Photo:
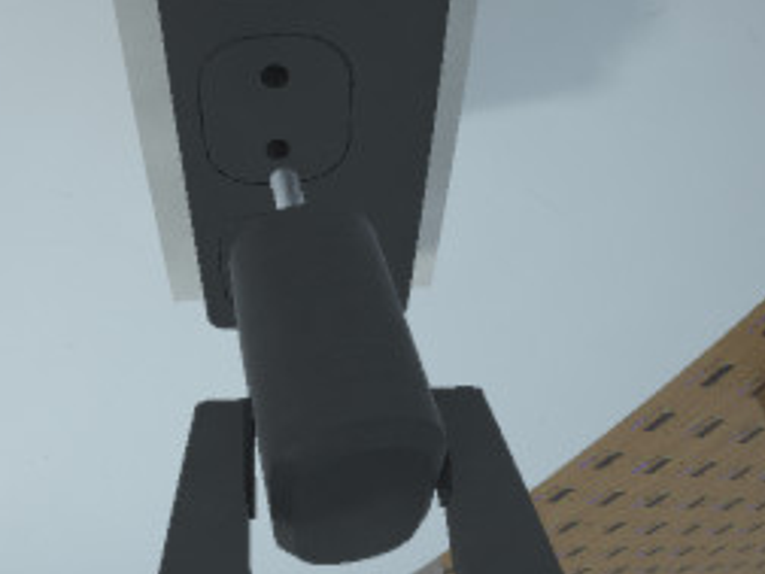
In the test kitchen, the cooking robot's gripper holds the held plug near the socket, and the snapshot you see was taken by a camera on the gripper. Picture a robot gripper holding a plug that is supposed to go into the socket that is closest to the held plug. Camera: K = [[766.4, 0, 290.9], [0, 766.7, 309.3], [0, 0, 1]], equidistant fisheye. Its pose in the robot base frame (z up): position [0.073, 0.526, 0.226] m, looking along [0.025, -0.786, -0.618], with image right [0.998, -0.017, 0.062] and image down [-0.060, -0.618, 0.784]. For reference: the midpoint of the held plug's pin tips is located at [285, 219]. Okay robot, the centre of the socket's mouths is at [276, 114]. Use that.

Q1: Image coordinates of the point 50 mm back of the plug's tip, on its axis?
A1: [349, 472]

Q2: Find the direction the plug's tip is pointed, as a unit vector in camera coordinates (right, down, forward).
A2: [-0.18, -0.74, 0.65]

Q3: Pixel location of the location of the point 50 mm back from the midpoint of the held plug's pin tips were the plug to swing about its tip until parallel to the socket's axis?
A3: [306, 486]

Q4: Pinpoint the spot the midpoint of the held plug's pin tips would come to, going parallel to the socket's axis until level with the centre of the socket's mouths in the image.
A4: [276, 107]

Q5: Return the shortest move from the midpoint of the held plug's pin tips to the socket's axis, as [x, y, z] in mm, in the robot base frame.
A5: [0.0, -1.8, 0.0]

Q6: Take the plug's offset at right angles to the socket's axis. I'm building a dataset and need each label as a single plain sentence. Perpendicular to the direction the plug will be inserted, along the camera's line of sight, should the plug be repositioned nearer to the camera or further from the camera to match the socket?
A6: It should be repositioned further from the camera.

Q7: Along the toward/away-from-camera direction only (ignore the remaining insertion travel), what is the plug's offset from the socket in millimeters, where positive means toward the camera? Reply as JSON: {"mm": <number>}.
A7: {"mm": 1.8}

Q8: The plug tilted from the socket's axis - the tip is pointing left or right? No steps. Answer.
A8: left

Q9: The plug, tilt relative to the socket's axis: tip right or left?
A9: left

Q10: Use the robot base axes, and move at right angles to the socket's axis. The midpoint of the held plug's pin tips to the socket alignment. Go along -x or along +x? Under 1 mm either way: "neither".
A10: neither

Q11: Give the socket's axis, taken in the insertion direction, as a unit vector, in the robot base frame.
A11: [0.00, 0.00, -1.00]

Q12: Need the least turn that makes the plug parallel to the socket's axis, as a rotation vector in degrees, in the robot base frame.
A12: [3, -7, 0]

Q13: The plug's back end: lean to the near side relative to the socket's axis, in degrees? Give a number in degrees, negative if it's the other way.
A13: 3

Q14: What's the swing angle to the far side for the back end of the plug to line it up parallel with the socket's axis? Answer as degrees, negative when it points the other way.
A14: 3

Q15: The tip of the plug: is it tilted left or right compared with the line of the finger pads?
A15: left
